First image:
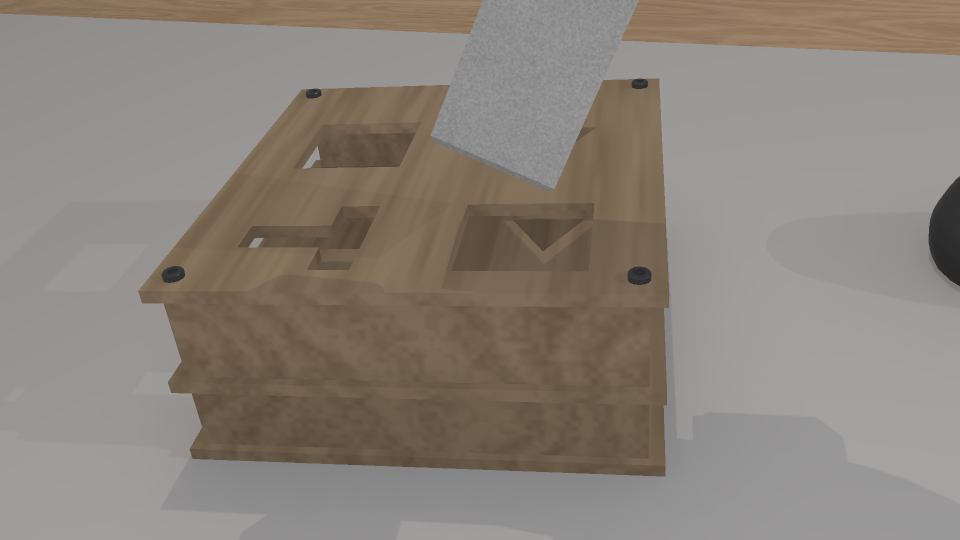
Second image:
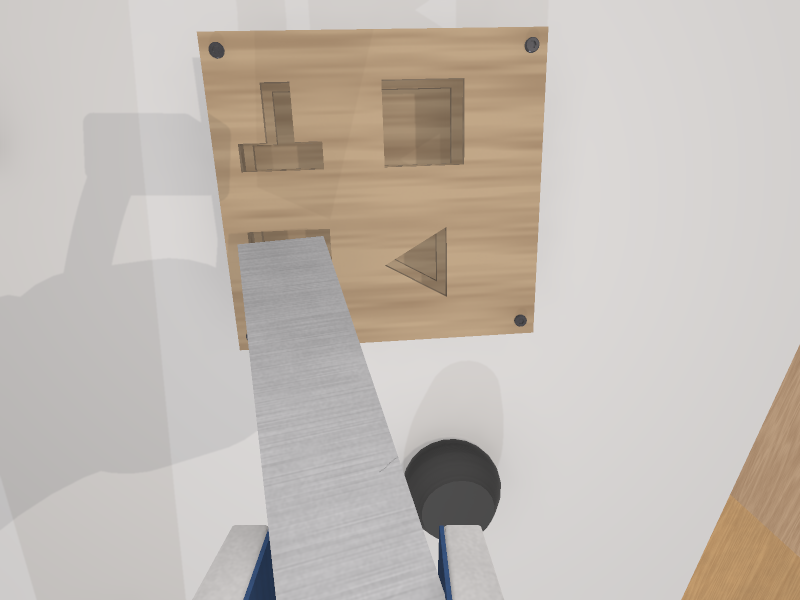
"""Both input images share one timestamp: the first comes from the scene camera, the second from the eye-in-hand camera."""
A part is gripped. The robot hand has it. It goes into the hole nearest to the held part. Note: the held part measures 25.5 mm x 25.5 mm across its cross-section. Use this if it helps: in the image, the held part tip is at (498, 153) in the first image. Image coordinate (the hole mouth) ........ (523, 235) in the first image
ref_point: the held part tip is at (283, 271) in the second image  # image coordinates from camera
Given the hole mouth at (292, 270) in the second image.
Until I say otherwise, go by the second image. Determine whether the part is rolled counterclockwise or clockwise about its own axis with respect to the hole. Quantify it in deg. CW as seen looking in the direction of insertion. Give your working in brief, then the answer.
Across its tip, its midline runs from (246, 275) to (319, 267)
Matched to the hole, that would run from (246, 276) to (319, 266)
So it's rolled about 2° clockwise
Final answer: 2° clockwise
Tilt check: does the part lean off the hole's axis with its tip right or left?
Left
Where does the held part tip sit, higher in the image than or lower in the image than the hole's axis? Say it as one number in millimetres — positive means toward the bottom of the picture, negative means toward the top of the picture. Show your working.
Tip at (283, 271), hole at (292, 270)
Gap along the axis ≈ 19.0 mm
Pushed straight in, it lands at (291, 259)
Its miss has a component of 11.0 px toward the top of the picture
Scale that way ≈ 2.73 px/mm
Offset = 11.0 / 2.73 = 4.0 mm
Final answer: -4.0
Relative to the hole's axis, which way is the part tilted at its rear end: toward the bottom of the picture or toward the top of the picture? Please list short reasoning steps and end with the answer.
Tip at (283, 271)
50 mm back along its center line: (309, 392)
If it were straight, that would be at (251, 322)
The difference has a component of 81.9 px toward the bottom of the picture
At about 3.94 px/mm, that's 81.9 / 3.94 = 20.8 mm
Its rear end leans asin(20.8 / 50) = 25° that way, so its tip points toward the top of the picture
Final answer: Down
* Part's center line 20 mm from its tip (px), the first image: (536, 61)
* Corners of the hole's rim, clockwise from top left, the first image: (467, 204), (594, 203), (588, 271), (445, 271)
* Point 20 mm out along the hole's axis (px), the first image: (517, 148)
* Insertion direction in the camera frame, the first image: [0.09, 0.85, 0.52]
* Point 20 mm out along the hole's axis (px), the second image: (284, 284)
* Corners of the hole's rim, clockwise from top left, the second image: (247, 232), (329, 228), (335, 305), (256, 310)
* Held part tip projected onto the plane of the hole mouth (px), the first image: (504, 235)
